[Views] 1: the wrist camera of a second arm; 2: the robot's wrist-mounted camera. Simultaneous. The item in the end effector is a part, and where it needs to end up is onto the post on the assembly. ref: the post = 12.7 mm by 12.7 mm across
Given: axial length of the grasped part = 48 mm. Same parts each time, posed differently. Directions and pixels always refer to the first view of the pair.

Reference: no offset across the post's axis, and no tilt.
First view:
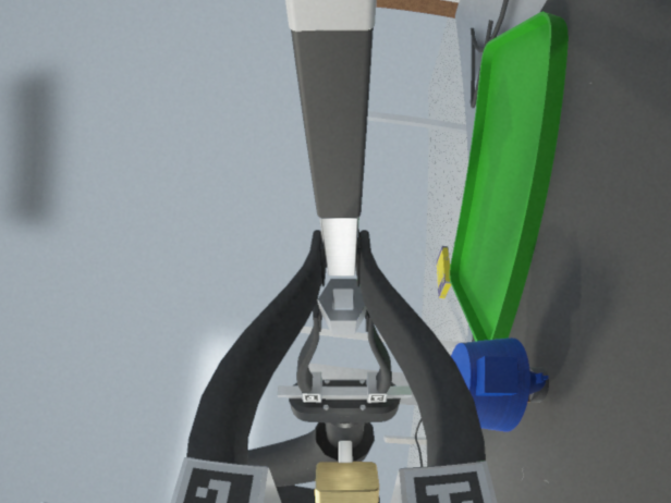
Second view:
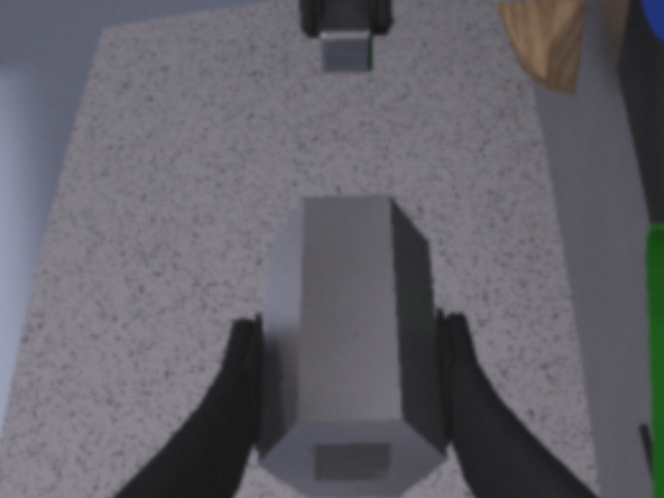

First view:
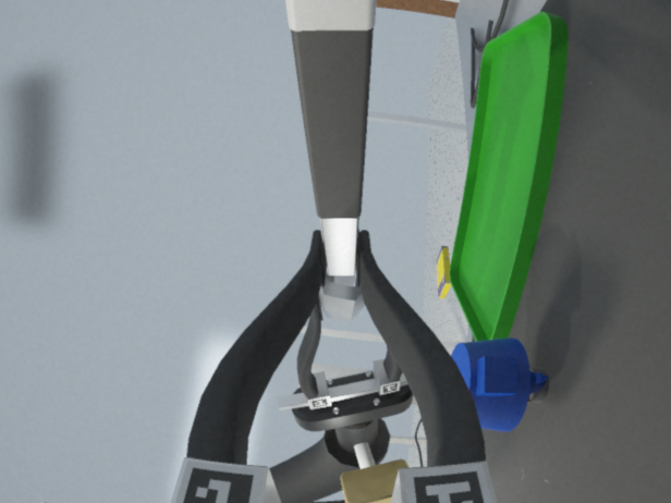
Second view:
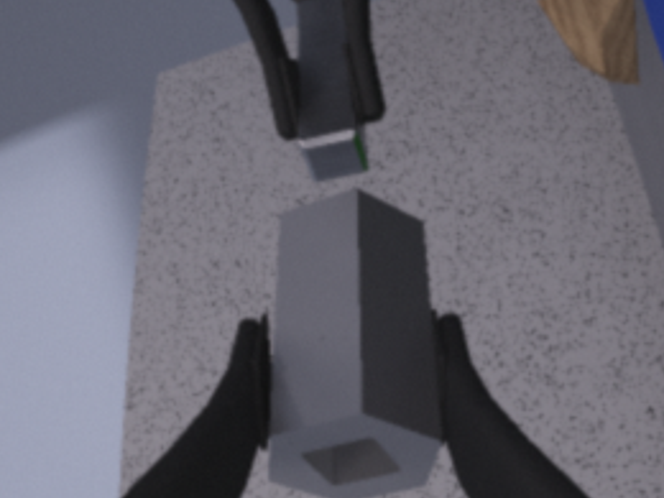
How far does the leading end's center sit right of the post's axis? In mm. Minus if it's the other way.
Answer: 1.2
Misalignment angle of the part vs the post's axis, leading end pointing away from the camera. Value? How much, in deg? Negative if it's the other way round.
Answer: 0.9
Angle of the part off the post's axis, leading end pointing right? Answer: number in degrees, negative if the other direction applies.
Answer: 2.3
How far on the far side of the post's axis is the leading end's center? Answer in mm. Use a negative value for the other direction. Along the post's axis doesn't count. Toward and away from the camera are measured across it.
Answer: 2.8
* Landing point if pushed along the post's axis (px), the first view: (344, 257)
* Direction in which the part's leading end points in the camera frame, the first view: [0.04, -0.39, -0.92]
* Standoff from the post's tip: 21.6 mm

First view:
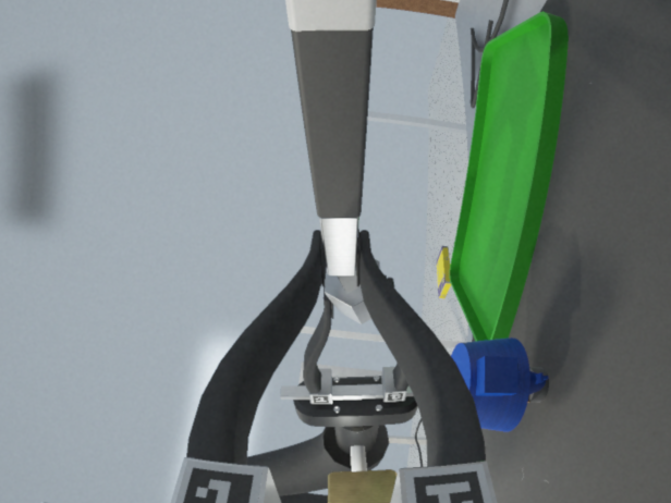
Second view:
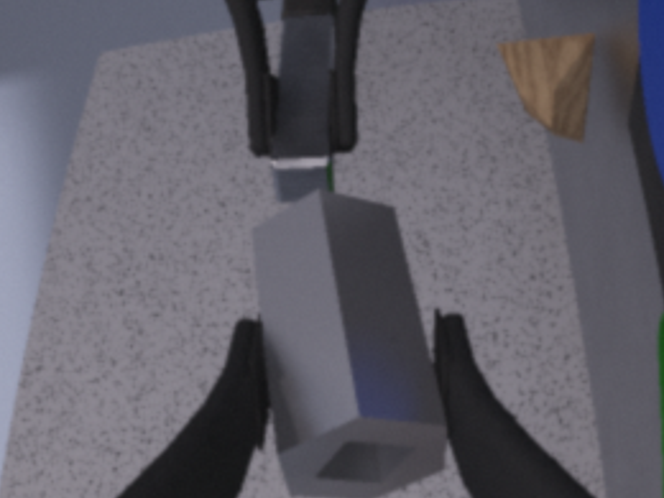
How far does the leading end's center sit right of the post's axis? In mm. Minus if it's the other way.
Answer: 5.0
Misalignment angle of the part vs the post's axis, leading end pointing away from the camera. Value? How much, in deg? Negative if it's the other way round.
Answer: -1.5
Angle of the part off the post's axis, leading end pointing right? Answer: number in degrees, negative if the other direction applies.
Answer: -7.7
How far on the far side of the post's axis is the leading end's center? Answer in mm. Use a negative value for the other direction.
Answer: -0.7
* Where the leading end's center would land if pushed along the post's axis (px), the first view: (352, 264)
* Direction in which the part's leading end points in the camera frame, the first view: [-0.13, -0.35, -0.93]
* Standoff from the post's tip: 17.7 mm

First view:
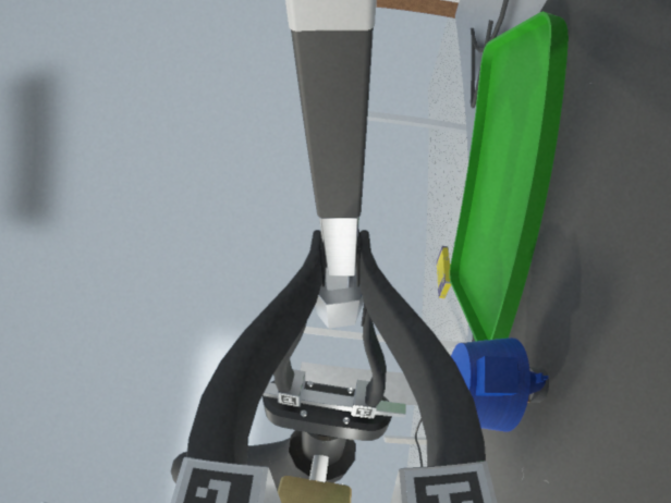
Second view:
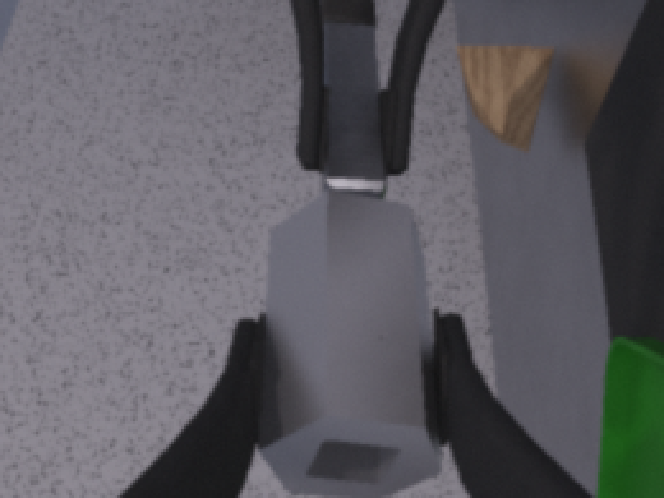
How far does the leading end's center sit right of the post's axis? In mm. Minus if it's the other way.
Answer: -1.6
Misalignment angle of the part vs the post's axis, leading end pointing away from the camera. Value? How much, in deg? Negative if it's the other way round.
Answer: 2.1
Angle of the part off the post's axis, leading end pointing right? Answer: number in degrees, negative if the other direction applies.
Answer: 1.5
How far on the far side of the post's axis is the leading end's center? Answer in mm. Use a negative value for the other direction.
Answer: -2.1
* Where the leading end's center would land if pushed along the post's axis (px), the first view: (338, 267)
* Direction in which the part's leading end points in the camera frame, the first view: [0.02, -0.42, -0.91]
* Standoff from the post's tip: 12.4 mm

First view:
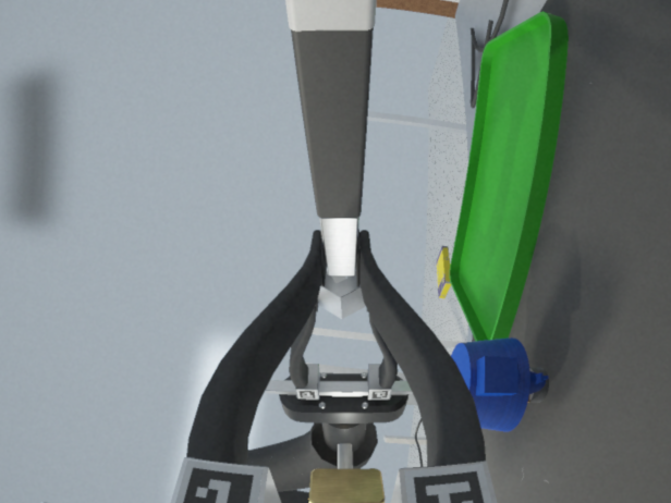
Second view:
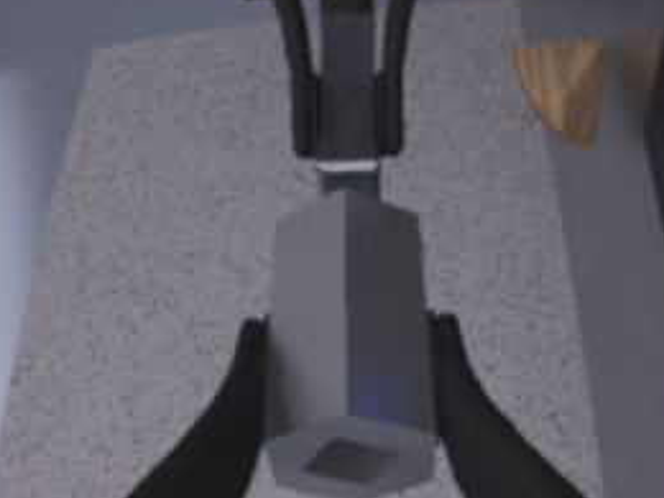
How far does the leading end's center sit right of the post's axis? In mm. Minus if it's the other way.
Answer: -0.1
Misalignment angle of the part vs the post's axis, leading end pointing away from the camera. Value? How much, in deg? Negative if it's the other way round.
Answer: 0.0
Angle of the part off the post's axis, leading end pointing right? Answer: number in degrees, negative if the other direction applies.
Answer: 0.0
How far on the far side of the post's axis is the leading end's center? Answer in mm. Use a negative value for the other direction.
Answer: 2.8
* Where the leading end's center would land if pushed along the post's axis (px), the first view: (341, 257)
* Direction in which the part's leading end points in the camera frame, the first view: [0.00, -0.38, -0.93]
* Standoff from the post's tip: 12.7 mm
